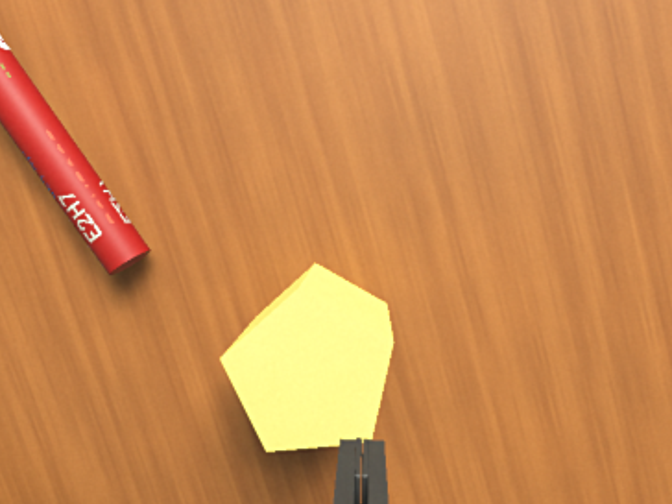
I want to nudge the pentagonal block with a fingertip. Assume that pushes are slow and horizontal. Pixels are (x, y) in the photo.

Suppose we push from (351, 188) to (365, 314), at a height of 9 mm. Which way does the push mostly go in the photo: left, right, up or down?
down

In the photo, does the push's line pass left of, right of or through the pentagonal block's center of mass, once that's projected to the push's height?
Right of it

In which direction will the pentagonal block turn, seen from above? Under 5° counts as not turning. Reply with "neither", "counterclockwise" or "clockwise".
clockwise
